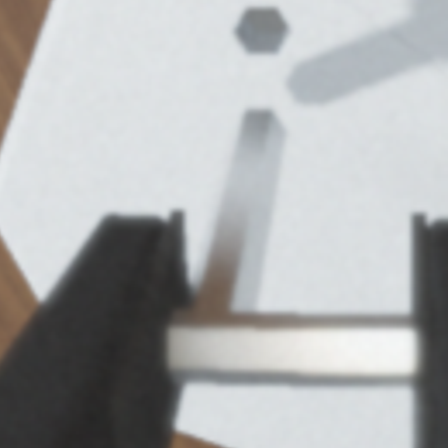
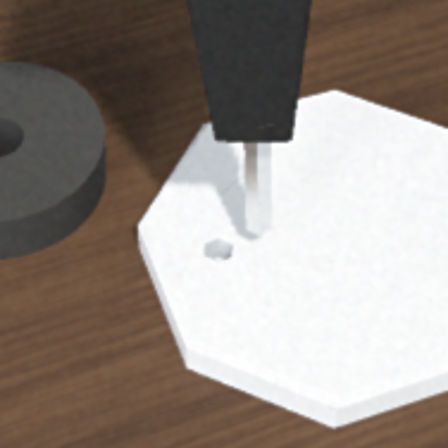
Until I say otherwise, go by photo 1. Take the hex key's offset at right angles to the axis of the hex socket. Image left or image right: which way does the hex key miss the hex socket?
Image right
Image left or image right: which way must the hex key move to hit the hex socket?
Image left
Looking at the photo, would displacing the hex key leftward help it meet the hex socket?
Yes
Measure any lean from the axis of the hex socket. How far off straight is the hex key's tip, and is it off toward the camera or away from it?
3°, away from the camera
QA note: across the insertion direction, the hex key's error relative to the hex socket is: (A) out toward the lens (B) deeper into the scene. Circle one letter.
B
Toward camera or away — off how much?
7.6 mm away from the camera.
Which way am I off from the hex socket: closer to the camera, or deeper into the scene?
Deeper into the scene.
